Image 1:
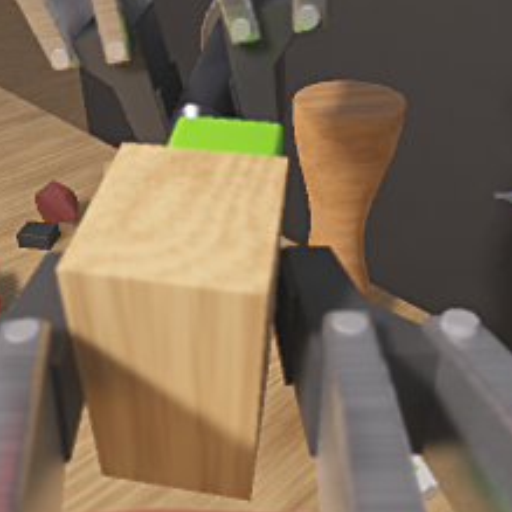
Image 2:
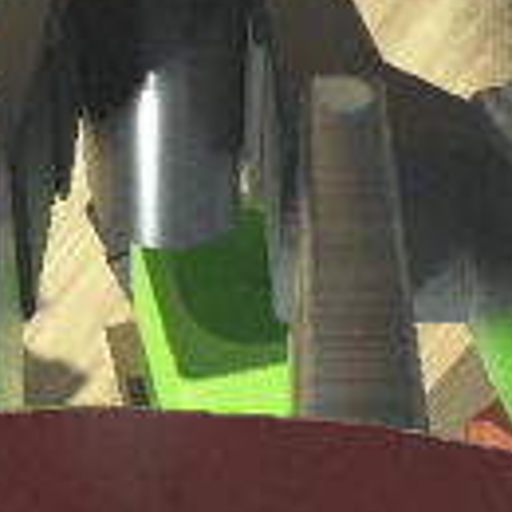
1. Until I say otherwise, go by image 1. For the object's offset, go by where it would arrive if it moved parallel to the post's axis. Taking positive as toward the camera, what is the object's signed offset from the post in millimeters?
+4.5 mm

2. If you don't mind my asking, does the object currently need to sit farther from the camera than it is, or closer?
farther

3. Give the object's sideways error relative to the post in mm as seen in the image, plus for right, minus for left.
+8.9 mm
